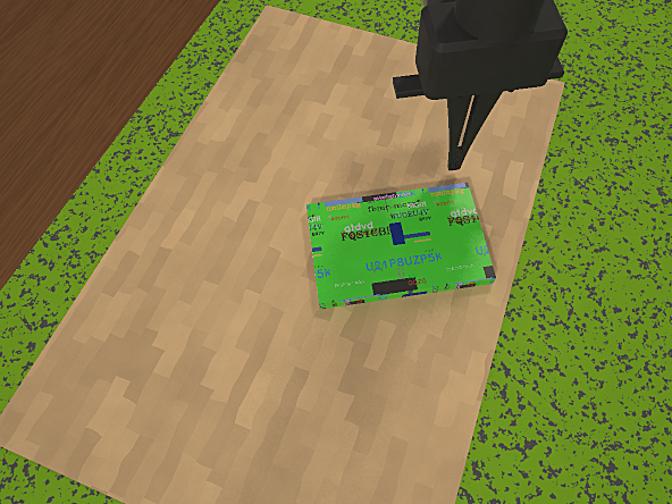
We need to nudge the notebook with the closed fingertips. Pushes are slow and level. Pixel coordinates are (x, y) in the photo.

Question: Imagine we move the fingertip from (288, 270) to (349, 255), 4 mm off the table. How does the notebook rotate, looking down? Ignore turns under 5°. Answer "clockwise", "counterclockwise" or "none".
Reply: none
